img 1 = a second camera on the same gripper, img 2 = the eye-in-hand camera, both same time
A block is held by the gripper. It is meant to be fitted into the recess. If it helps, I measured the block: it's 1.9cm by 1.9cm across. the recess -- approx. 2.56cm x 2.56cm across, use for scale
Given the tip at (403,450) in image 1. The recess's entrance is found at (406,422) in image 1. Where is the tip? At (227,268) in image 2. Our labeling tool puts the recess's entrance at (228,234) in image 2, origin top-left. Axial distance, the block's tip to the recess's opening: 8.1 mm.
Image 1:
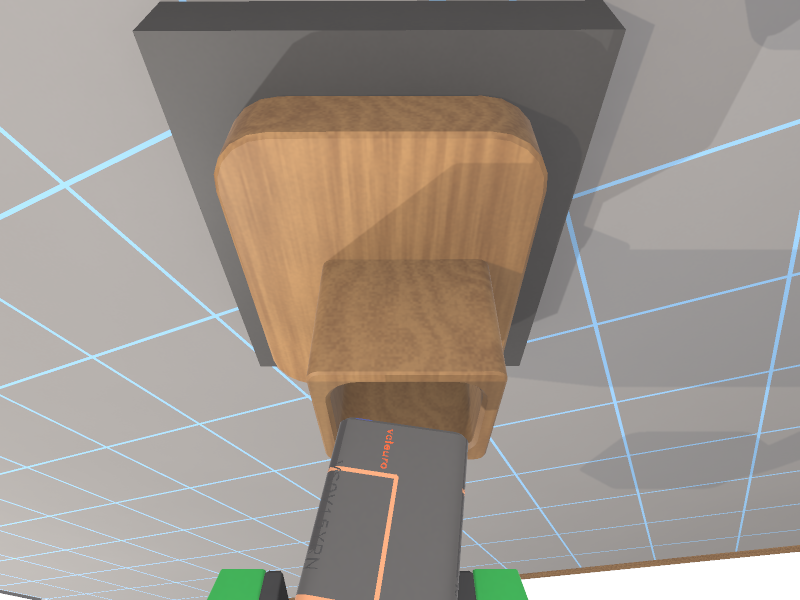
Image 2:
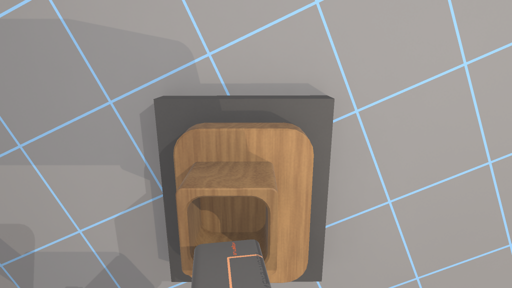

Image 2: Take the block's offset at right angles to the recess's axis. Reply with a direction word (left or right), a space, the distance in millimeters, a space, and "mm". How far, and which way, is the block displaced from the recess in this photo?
right 1 mm
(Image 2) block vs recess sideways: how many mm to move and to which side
1 mm, left
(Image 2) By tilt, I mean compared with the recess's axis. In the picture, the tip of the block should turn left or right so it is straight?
right
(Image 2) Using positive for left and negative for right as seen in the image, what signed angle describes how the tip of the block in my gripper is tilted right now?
9°
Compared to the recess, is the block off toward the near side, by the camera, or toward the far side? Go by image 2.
Toward the far side, 6 mm.
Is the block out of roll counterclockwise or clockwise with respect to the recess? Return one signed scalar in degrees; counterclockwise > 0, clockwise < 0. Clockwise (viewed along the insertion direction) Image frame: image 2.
0
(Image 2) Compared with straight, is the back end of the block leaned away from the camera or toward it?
Toward the camera
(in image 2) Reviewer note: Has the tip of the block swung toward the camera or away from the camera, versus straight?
The tip has swung 2° away from the camera.
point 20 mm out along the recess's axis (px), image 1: (407,543)
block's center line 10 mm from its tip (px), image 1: (393,516)
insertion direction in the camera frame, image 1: [0.00, -0.75, 0.66]
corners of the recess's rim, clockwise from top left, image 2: (185,198), (268,197), (267,268), (190,268)
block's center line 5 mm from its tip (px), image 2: (228,280)
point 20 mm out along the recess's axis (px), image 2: (220,279)
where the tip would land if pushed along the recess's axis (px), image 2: (230,251)
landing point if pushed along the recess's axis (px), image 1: (403,405)
